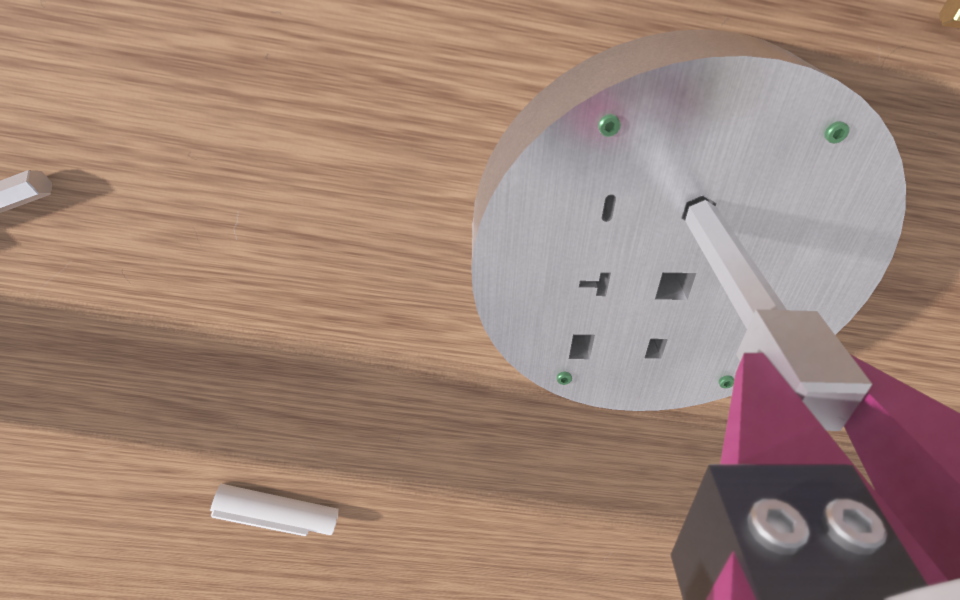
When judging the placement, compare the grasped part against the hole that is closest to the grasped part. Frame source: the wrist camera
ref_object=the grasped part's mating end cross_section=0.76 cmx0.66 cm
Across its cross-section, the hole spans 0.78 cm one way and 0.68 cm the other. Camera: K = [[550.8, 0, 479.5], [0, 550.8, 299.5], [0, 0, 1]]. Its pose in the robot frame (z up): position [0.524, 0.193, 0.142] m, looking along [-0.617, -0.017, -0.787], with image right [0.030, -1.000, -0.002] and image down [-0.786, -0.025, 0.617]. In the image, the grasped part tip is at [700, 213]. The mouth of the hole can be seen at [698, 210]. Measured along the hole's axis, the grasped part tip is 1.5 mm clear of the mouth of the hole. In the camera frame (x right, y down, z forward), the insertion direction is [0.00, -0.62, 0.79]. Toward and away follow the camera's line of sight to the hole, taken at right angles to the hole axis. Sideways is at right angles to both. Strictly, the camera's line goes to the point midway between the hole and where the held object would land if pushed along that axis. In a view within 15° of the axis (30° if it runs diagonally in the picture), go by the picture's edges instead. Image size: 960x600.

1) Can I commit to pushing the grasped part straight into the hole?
Yes. It's lined up and straight, so push it straight in.
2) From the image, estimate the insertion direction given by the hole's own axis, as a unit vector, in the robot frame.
[0.00, 0.00, -1.00]
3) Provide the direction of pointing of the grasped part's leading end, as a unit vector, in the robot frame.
[0.00, 0.00, -1.00]
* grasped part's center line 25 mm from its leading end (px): [738, 274]
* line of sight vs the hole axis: 35 degrees
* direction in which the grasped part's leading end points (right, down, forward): [0.01, -0.62, 0.79]
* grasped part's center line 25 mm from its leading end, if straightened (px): [739, 274]
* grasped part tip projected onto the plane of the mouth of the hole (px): [698, 210]
